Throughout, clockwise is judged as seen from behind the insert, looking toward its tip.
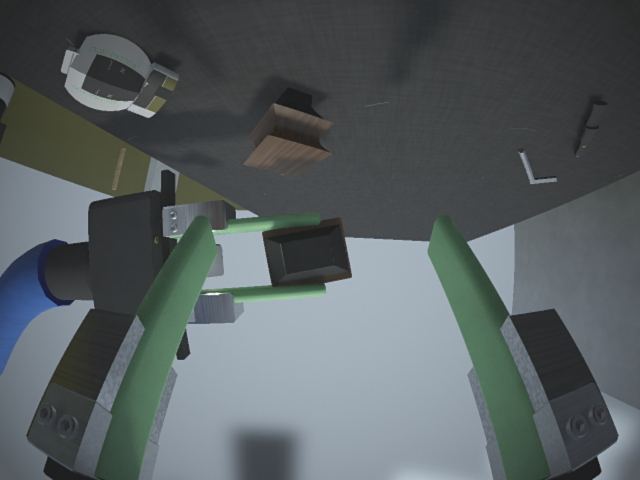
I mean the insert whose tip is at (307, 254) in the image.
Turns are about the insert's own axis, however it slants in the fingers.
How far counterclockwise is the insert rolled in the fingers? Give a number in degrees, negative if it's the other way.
-5.9
